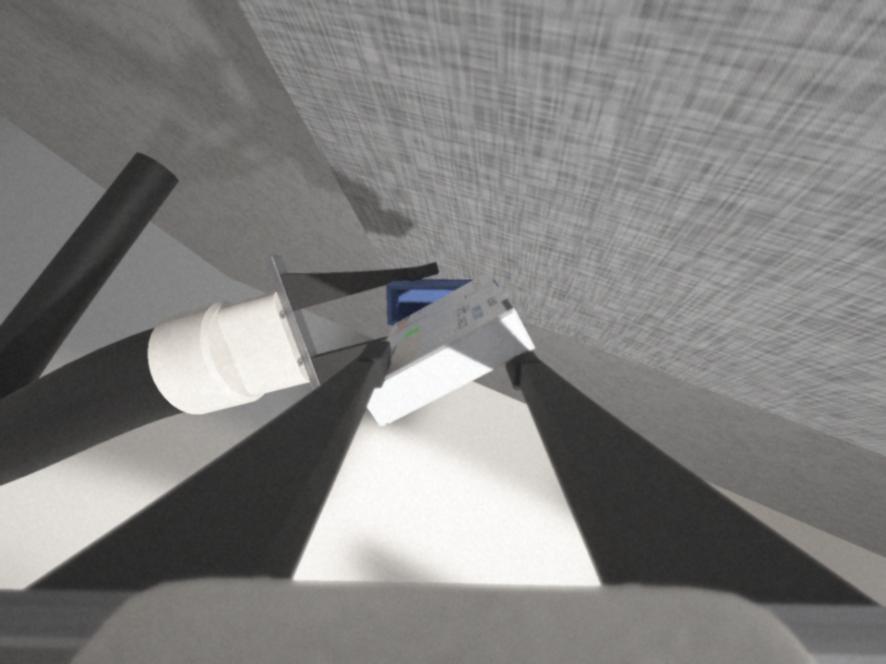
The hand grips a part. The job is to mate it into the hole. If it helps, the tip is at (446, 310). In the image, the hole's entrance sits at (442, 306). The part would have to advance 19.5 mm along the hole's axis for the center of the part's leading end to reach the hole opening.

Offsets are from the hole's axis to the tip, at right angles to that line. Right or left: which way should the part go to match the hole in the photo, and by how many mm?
Left, 3.8 mm
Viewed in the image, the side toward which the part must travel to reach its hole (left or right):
Left
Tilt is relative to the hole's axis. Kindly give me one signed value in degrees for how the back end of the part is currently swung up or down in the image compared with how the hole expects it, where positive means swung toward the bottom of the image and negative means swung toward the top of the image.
+2°
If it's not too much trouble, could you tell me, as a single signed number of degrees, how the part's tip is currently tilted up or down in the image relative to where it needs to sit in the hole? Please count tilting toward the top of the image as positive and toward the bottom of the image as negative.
+2°
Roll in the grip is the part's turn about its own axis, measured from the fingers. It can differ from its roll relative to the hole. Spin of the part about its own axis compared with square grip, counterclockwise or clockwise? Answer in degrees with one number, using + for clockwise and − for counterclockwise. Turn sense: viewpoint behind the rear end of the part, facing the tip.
-30
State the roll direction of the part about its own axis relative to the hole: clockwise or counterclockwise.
counterclockwise
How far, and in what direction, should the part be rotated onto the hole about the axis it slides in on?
30 degrees clockwise
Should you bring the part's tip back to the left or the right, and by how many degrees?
The right, 2°
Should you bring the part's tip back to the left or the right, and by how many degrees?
The right, 2°
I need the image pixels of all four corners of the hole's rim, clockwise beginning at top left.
(390, 289), (494, 291), (493, 323), (391, 321)
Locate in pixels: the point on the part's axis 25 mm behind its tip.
(446, 320)
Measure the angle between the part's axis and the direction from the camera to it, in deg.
12
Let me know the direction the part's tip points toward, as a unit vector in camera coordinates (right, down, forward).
[0.02, -0.28, 0.96]
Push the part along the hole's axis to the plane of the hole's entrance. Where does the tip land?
(448, 304)
